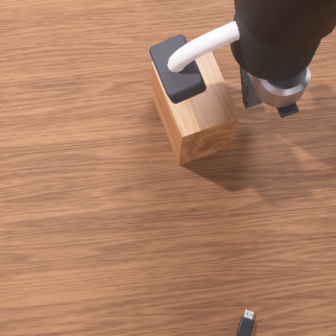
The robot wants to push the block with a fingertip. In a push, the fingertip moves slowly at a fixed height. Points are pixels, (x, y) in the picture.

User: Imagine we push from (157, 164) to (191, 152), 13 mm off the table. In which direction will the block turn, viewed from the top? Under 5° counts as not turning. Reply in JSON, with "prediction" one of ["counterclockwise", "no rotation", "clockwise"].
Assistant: {"prediction": "counterclockwise"}
